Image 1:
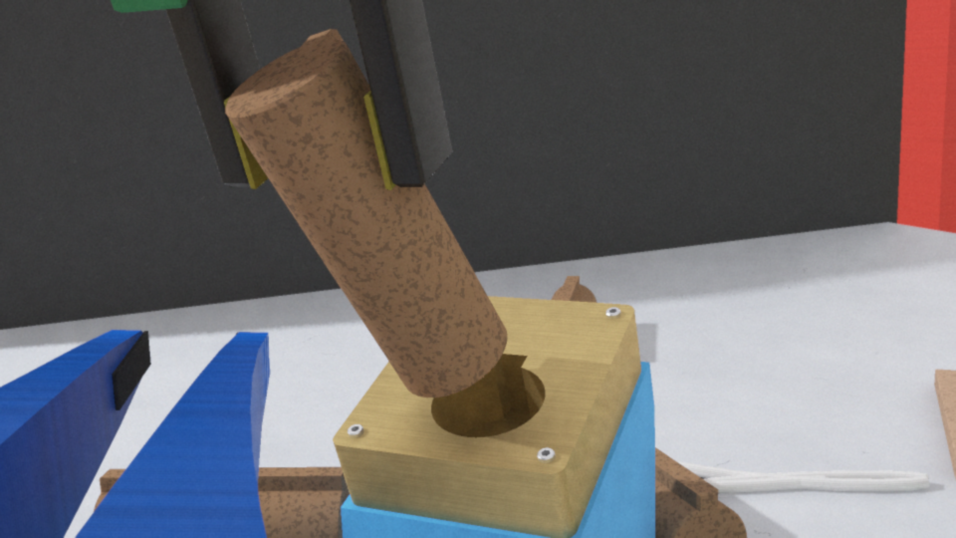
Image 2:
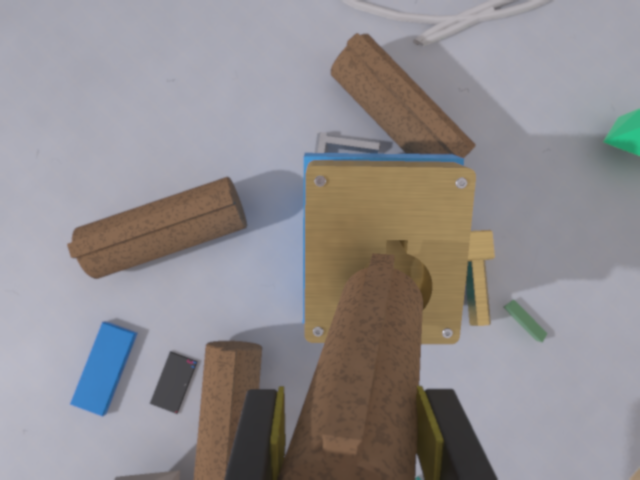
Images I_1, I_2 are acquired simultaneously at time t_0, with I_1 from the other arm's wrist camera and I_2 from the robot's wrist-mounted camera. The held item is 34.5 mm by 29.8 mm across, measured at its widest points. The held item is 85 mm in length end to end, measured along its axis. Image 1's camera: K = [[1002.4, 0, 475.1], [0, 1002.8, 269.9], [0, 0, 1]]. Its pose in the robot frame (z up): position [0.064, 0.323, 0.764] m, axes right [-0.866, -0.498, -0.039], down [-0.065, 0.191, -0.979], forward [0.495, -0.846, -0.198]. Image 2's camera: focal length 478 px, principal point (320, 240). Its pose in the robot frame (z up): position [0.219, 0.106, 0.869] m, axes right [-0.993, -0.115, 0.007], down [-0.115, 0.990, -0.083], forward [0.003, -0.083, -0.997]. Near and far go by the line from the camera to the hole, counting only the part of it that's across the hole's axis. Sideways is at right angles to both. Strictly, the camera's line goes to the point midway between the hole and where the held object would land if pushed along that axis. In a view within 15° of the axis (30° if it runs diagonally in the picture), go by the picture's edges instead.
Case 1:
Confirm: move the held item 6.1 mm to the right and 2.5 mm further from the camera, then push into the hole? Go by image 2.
No. Swing the held item's back end 15° to the right and 4° nearer to the camera, pivoting on its tip. Then make that move, and push it straight in.
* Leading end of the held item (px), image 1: (455, 357)
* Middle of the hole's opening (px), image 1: (487, 399)
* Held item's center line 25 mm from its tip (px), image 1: (411, 284)
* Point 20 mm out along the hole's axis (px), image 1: (474, 336)
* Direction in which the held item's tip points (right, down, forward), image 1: [0.42, 0.75, 0.51]
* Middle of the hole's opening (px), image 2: (394, 288)
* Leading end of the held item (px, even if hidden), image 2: (381, 301)
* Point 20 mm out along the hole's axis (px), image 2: (402, 309)
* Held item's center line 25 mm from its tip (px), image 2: (374, 340)
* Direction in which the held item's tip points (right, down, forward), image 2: [0.21, -0.40, 0.89]
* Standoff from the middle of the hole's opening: 12.9 mm
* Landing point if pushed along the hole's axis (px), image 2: (377, 288)
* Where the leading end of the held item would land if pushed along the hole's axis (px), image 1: (465, 396)
